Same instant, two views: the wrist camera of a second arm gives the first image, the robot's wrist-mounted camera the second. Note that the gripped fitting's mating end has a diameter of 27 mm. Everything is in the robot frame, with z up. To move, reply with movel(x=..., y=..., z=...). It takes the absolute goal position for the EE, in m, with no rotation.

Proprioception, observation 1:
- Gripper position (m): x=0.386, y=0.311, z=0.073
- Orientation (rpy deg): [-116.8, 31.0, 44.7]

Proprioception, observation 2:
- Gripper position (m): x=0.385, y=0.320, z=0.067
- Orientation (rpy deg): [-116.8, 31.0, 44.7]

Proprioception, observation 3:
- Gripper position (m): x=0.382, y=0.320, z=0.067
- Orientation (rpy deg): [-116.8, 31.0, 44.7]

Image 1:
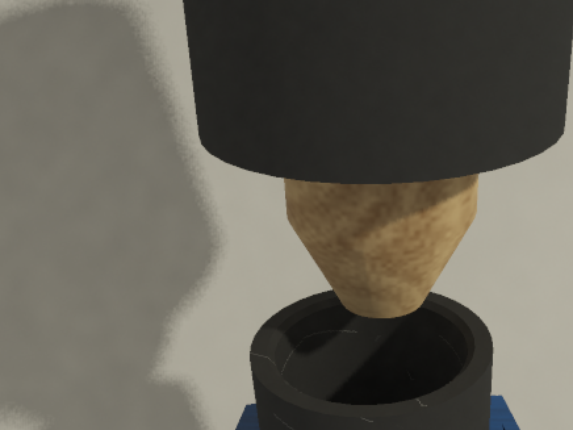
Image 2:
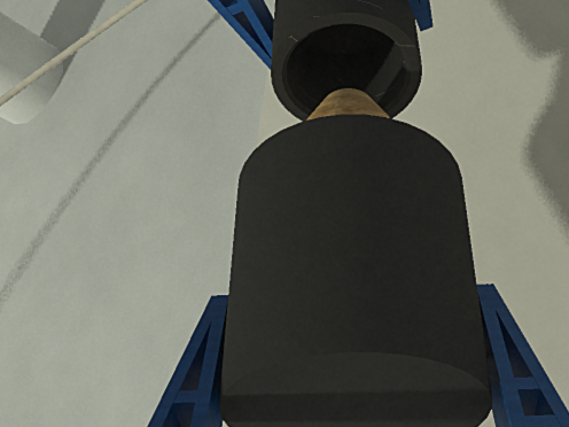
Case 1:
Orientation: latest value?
[-116.8, 31.0, 44.7]
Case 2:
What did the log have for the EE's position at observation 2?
x=0.385, y=0.320, z=0.067
